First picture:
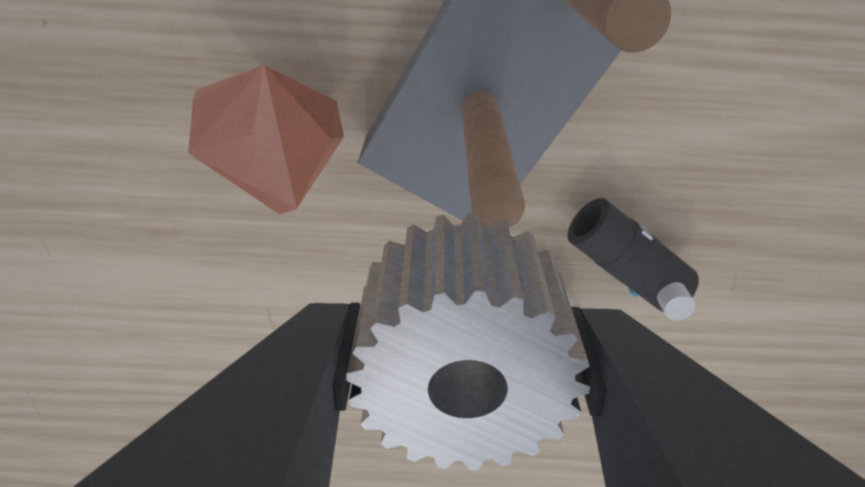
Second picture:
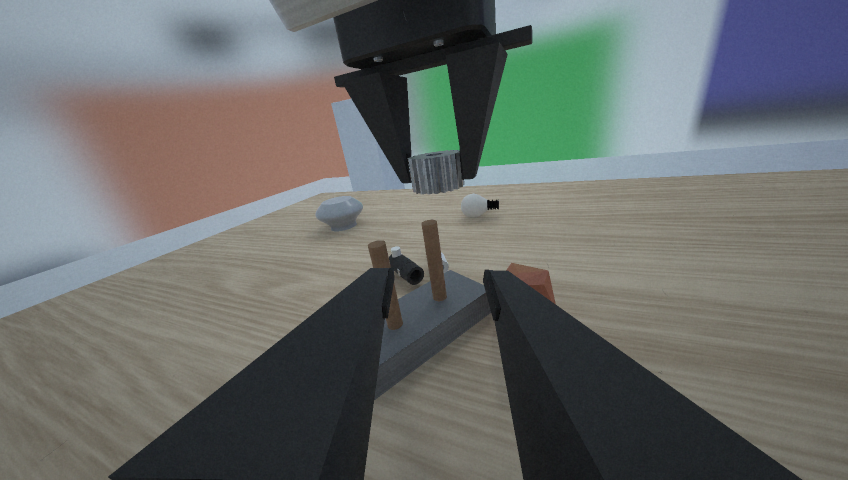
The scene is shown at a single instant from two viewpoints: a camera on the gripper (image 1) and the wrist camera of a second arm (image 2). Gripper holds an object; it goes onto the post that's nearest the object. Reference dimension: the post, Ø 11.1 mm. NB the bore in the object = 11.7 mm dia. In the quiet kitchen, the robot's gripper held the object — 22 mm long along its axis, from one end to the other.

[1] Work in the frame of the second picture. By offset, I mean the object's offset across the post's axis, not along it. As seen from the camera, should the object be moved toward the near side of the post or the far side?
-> near

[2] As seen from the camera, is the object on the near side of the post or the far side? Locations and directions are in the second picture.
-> far

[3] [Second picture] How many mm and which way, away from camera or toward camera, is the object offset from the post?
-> 3.8 mm away from the camera.

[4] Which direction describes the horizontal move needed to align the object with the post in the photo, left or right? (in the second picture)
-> Left
